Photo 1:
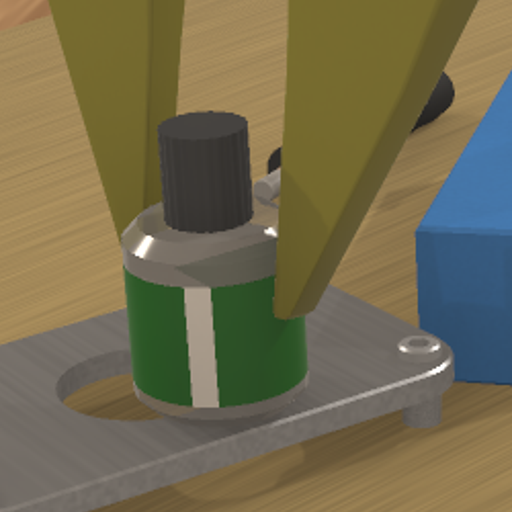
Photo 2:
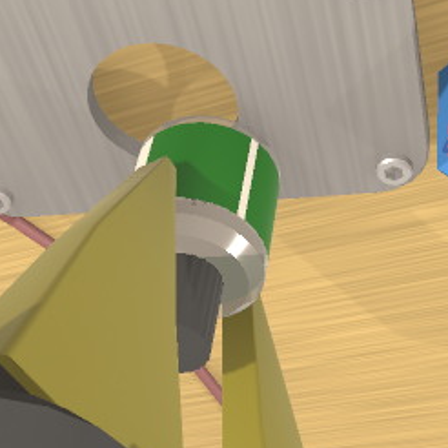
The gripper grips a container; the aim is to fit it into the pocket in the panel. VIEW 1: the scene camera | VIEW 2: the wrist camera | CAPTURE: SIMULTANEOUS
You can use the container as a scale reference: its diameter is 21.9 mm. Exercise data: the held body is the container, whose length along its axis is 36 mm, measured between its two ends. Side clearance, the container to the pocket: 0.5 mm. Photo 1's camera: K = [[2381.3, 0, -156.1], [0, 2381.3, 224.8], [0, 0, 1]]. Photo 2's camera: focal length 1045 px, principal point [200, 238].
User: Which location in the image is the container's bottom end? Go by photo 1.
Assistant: [221, 396]
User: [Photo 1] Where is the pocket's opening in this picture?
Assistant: [143, 382]
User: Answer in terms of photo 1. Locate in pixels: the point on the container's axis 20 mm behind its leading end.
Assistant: [211, 250]
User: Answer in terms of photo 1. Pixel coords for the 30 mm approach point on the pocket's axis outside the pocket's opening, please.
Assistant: [125, 165]
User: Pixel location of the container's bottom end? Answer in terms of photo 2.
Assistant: [211, 162]
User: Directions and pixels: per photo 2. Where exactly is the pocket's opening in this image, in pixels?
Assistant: [162, 106]
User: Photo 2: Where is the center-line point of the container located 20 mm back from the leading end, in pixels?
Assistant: [189, 256]
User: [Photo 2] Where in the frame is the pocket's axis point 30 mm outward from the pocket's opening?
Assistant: [119, 253]
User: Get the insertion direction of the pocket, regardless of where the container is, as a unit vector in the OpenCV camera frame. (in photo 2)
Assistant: [0.16, -0.72, 0.68]
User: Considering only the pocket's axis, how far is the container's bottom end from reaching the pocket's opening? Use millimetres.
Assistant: 0.6 mm
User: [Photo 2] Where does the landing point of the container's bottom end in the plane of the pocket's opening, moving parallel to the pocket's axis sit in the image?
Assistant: [211, 160]
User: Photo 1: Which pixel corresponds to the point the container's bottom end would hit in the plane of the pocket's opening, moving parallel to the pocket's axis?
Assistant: [221, 400]
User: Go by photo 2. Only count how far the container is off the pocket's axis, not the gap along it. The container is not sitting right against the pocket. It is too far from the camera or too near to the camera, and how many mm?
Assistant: Too far from the camera, by 7.9 mm.
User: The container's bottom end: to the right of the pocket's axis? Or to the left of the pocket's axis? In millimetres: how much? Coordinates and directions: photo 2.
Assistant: 9.2 mm right
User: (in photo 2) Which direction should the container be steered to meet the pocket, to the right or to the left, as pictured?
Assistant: It should be steered to the left.
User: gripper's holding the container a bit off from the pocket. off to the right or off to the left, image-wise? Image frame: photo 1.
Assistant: to the right
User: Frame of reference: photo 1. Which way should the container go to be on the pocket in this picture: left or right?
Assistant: left
